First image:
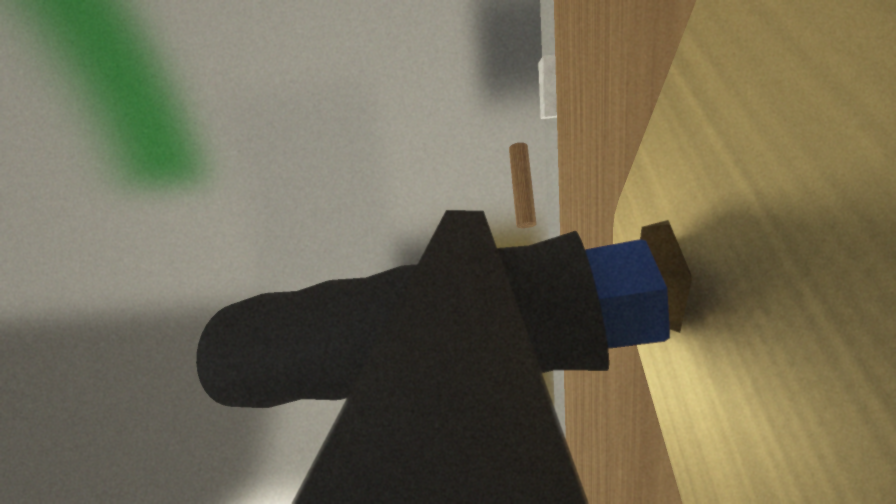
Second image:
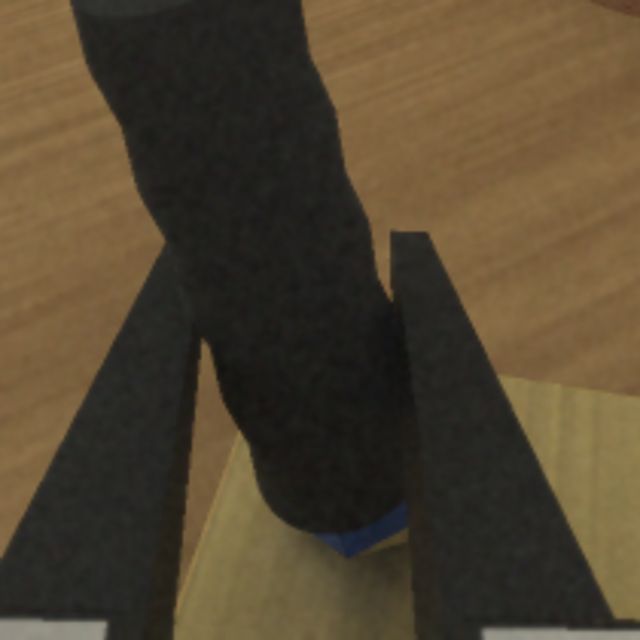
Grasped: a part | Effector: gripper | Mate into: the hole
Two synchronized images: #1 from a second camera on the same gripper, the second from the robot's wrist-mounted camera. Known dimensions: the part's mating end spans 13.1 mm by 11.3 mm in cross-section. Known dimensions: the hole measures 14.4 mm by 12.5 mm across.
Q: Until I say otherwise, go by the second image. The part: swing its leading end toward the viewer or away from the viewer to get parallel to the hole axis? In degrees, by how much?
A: 1° away
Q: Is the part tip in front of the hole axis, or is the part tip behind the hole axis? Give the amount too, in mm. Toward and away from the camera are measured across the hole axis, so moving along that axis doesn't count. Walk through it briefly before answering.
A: The second image: leading end at (358, 492), hole at (363, 487)
The first image: leading end at (649, 288), hole at (659, 275)
Let g be the gap along the axis, d the offset away from the second image's camera, and s the offset to the right in the second image
s ≈ -0.5 mm
In the second image it looks -0.4 mm out along the axis: 0.59 g + 0.81 d = -0.4
In the first image it looks 1.1 mm out along the axis: 0.92 g + 0.28 d - 0.28 s = 1.1
Solving: g = 1.5 mm, d = -1.6 mm
Answer: 1.6 mm in front
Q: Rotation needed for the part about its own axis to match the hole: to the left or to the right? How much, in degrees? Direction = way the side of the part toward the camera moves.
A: 5° left
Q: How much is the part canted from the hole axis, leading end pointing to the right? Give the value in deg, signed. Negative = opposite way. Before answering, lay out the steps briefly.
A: Leading end at (358, 492)
50 mm back along its center line: (204, 54)
If it were straight, that would be at (314, 41)
The difference has a component of 110.7 px to the left
At about 13.41 px/mm, that's 110.7 / 13.41 = 8.3 mm
Its back end leans asin(8.3 / 50) = 10° that way, so its leading end points to the right
Answer: 10
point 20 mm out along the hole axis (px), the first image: (491, 286)
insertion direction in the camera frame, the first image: [0.99, -0.08, -0.12]
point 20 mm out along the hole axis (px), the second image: (348, 333)
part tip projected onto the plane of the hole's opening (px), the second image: (359, 503)
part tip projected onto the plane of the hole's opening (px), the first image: (663, 287)
